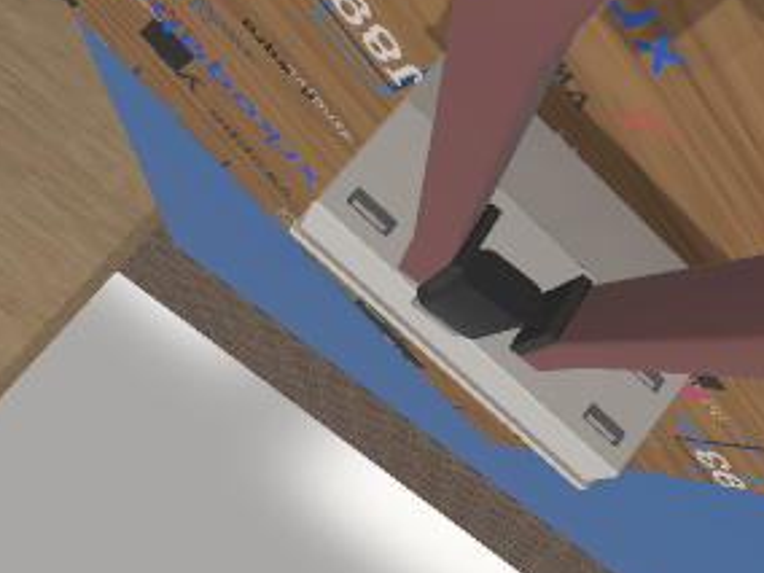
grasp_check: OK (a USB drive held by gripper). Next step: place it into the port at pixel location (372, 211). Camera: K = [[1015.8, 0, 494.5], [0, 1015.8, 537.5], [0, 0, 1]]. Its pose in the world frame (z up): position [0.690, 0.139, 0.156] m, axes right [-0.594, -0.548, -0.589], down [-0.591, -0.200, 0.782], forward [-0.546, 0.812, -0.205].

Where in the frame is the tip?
[438, 312]
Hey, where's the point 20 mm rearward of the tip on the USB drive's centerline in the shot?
[465, 301]
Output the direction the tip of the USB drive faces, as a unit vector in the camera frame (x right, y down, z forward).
[-0.32, -0.10, 0.94]
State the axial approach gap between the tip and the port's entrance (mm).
32.6
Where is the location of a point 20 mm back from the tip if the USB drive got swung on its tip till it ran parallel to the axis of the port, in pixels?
[466, 290]
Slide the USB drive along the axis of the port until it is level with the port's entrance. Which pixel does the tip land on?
[401, 340]
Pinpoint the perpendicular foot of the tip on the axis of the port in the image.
[405, 164]
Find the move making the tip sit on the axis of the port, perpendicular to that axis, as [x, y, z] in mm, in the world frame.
[23.2, 7.8, -19.4]
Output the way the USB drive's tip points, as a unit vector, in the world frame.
[-0.27, 0.96, -0.09]
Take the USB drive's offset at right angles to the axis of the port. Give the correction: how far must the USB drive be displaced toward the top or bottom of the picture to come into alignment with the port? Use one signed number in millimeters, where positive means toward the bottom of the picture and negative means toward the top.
-30.4 mm
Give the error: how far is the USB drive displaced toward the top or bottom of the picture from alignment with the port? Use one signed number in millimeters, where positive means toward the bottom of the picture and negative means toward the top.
+30.4 mm
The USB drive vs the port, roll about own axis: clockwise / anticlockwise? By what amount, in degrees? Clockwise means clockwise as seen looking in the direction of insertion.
7 degrees anticlockwise
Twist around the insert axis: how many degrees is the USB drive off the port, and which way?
7°, counterclockwise
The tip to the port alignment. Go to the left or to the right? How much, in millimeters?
7.0 mm left
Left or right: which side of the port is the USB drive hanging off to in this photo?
right
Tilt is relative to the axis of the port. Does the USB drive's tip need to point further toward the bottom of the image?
Yes
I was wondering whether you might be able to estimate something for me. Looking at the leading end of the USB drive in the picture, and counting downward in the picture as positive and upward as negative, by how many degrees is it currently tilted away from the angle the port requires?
-6°
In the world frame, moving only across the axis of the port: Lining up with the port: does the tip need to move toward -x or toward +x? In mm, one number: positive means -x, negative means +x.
-23.2
